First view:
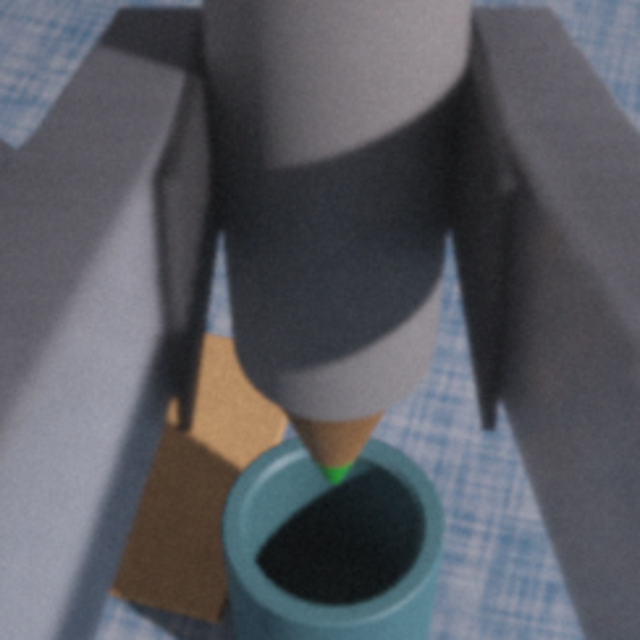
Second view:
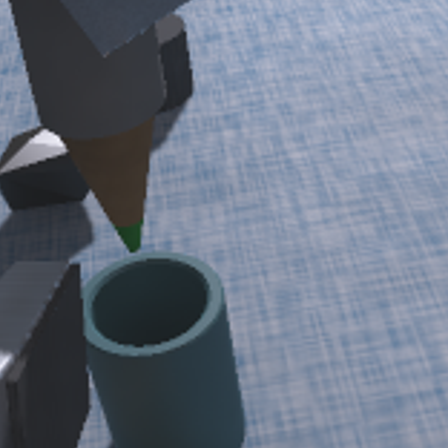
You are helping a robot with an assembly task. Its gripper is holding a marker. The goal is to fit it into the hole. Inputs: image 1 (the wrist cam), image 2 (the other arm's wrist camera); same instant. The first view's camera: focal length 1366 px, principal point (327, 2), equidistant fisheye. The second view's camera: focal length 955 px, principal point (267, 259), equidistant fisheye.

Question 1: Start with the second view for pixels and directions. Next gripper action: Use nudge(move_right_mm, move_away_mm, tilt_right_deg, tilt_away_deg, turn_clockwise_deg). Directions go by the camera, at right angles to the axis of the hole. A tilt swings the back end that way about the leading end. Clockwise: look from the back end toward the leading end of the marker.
nudge(0.2, 0.0, 0, 0, 0)
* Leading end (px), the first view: (333, 475)
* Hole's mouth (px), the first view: (332, 524)
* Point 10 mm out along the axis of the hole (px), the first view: (333, 482)
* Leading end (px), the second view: (134, 249)
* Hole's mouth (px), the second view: (147, 300)
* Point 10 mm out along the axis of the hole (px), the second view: (136, 254)
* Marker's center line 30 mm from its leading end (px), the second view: (97, 83)
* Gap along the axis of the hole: 11.2 mm
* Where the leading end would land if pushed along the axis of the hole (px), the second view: (146, 301)
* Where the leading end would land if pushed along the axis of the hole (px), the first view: (333, 522)

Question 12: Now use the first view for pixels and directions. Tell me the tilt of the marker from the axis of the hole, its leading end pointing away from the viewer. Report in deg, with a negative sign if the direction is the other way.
0.3
